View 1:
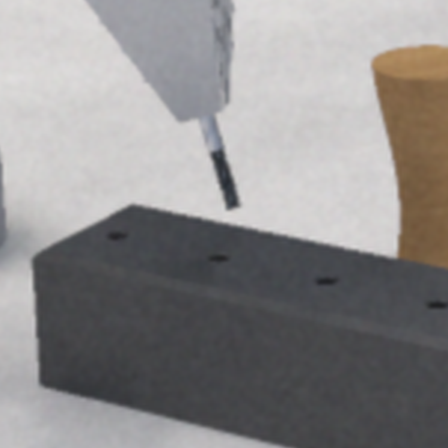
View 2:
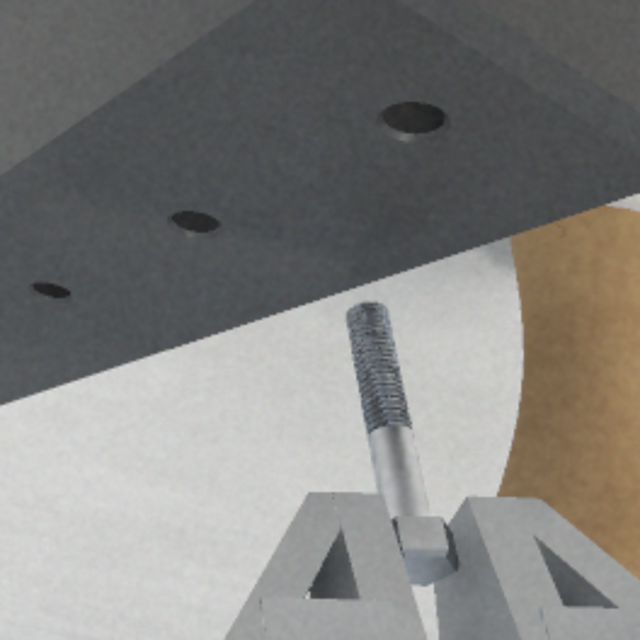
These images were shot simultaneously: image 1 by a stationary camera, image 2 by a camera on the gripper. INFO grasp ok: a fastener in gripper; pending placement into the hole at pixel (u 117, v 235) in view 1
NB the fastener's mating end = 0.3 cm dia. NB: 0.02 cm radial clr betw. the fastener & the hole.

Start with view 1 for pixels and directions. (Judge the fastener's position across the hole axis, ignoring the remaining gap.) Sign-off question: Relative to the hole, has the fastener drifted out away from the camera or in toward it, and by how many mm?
Out away from the camera, 0.6 mm

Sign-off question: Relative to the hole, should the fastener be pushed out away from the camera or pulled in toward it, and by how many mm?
In toward the camera, 0.6 mm

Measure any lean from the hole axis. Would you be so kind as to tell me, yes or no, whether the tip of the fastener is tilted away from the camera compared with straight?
No

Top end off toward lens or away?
away

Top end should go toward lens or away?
toward

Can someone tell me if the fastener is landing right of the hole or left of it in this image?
It's landing right of it.

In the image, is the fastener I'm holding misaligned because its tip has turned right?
Yes

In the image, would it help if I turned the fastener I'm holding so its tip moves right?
No
